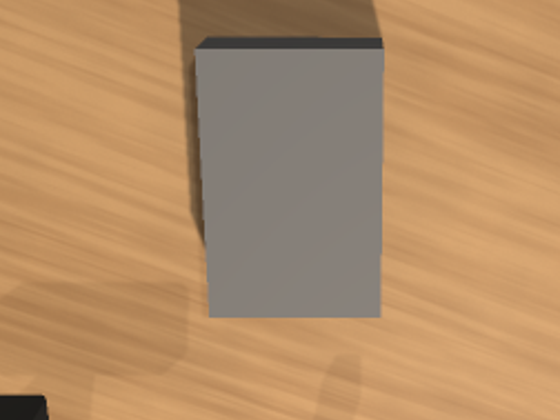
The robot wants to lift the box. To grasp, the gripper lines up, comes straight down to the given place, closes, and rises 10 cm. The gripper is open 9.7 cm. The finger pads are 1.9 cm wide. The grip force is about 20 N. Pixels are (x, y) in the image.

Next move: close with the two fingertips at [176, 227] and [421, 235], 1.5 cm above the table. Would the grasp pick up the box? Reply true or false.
true
